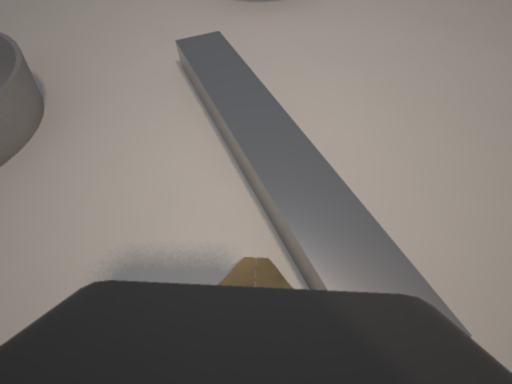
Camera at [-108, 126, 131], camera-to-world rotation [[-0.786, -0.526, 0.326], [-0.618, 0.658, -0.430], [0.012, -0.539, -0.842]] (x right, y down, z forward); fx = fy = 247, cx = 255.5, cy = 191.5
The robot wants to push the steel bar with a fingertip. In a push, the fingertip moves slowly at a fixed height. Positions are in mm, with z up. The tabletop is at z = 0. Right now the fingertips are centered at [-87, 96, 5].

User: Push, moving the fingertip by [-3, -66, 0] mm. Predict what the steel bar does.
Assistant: It slides, and turns counterclockwise by about 20° (seen from above).
